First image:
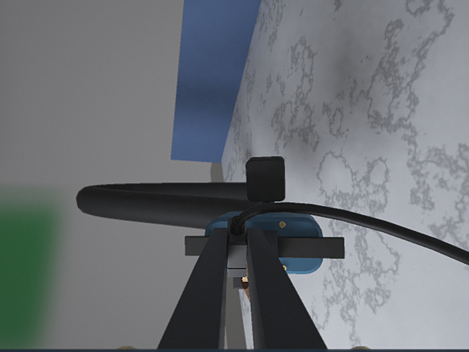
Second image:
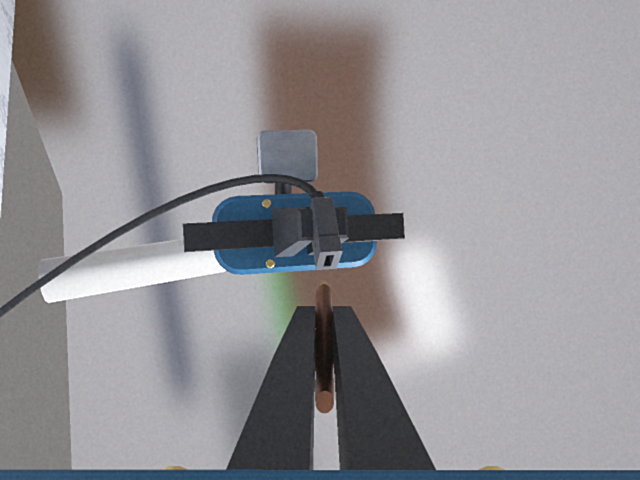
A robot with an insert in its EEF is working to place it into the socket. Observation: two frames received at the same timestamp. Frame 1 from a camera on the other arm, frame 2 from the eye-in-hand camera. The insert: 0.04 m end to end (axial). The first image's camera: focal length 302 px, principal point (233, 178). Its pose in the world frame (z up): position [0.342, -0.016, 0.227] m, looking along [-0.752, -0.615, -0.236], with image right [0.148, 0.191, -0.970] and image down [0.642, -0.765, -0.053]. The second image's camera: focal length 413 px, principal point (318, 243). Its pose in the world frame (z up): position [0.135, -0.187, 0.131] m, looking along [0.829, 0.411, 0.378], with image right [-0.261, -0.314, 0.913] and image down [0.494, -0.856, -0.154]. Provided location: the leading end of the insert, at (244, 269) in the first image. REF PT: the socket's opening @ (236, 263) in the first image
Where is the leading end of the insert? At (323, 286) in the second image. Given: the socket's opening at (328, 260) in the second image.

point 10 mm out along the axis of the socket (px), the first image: (236, 275)
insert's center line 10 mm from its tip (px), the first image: (247, 275)
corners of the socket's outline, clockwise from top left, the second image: (326, 255), (334, 254), (330, 266), (323, 266)
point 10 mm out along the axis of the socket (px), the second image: (332, 286)
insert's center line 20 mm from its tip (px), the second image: (324, 337)
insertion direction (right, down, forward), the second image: [-0.13, -0.87, 0.48]
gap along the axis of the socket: 11.7 mm
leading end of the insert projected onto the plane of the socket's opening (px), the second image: (319, 256)
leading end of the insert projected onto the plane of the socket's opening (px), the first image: (245, 255)

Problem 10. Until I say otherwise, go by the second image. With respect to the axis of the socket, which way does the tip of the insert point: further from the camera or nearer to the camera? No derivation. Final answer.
further

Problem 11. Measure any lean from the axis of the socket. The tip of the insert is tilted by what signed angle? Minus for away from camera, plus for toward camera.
-15°

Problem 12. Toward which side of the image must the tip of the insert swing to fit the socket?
Left

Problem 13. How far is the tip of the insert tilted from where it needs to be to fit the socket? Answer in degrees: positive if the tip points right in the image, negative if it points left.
+6°

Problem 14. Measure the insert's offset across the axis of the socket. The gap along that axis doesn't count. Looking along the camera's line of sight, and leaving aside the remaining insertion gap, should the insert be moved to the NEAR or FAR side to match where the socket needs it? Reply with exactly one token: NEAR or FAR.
FAR

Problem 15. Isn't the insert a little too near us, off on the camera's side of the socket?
Yes

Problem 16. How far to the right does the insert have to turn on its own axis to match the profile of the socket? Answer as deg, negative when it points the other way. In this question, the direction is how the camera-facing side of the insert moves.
6
